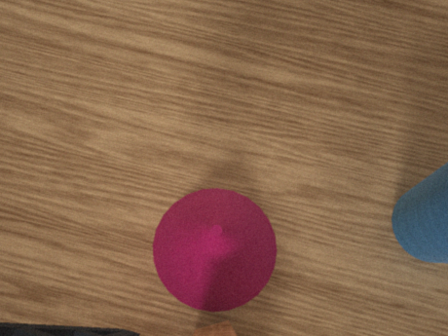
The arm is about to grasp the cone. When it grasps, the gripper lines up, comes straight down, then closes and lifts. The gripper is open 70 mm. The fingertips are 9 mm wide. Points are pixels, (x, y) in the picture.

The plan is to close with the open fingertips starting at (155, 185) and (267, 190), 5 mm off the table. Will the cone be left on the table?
Yes.
